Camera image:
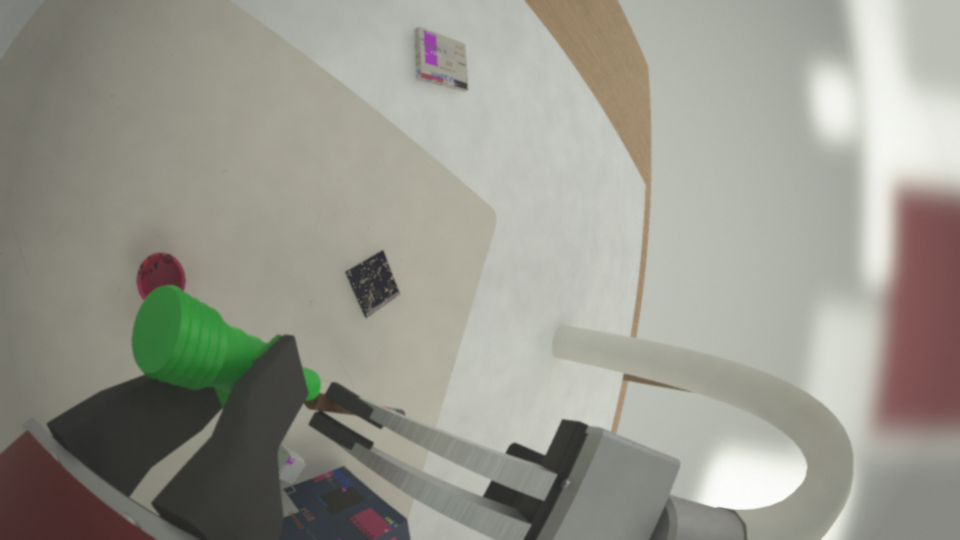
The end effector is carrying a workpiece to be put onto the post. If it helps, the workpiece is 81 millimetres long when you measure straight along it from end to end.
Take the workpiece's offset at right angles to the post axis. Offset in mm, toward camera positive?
-2.0 mm
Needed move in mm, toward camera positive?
2.0 mm
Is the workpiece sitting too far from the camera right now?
Yes
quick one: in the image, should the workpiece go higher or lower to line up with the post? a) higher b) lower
b
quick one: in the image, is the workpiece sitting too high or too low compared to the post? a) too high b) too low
a
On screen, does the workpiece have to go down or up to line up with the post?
Down
